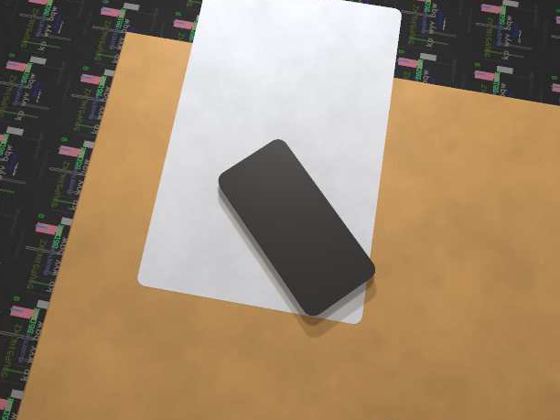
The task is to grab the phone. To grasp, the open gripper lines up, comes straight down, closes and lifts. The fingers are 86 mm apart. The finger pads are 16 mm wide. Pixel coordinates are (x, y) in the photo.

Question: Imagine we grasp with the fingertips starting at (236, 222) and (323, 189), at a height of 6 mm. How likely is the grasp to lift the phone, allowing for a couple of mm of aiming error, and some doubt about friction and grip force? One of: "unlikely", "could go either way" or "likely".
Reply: could go either way
